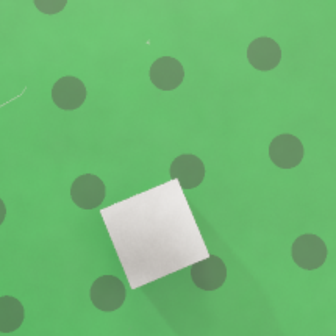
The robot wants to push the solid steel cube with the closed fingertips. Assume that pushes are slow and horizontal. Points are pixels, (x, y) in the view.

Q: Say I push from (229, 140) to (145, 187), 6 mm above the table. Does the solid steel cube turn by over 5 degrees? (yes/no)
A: yes
